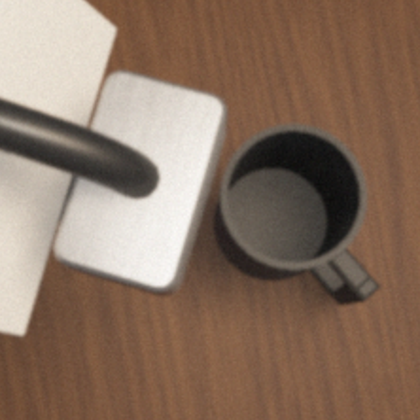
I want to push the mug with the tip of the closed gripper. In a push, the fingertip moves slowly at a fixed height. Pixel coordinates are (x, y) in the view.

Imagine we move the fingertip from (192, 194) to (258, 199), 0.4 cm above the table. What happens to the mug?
It slides, and turns clockwise by about 10° (seen from above).
